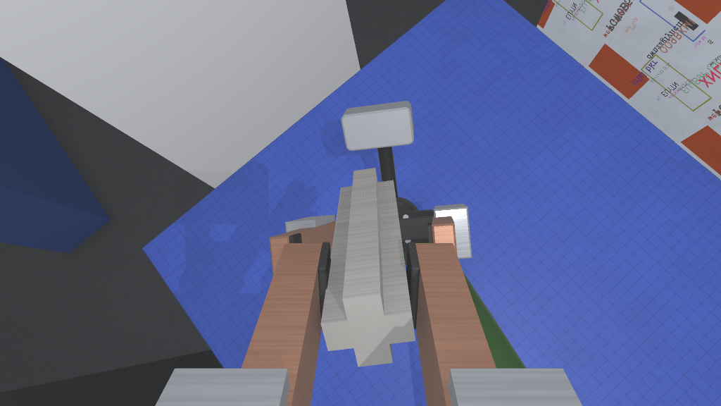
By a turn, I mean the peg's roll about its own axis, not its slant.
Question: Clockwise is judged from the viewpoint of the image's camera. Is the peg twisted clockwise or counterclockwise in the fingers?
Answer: Counterclockwise
